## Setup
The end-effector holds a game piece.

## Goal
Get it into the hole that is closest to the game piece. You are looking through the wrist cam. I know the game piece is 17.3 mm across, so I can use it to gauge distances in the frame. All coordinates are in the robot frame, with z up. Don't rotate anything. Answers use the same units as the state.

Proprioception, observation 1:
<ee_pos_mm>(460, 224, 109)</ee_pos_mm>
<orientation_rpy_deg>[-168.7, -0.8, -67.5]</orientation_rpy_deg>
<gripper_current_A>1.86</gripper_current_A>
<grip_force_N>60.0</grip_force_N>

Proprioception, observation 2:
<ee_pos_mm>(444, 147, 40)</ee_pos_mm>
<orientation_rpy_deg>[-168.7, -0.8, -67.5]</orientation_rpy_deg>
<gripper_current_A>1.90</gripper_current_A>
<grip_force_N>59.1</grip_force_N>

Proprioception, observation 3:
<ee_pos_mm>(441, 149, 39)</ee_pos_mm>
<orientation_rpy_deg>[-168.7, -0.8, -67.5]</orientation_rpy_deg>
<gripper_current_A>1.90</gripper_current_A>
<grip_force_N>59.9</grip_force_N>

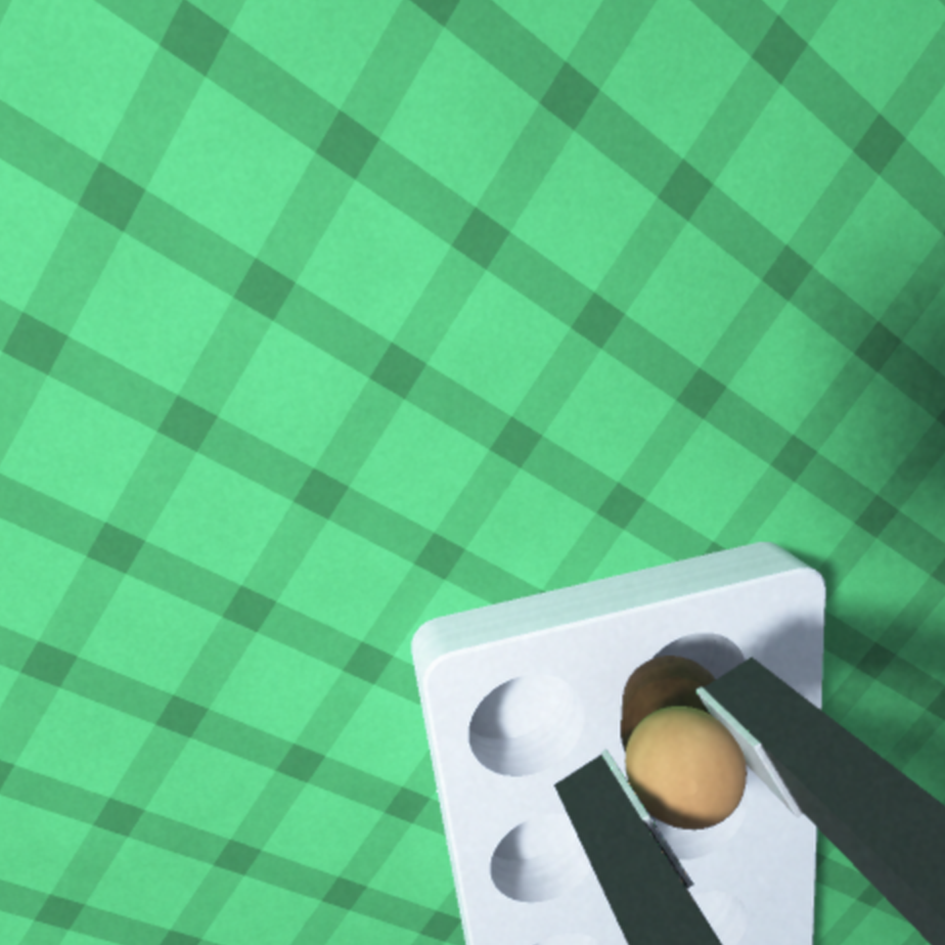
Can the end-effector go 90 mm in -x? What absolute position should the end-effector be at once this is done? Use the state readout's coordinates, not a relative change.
(351, 149, 39)
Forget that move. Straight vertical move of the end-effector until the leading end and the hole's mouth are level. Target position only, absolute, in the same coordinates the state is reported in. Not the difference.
(441, 149, 34)
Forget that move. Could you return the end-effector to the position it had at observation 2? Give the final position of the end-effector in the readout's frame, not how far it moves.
(444, 147, 40)
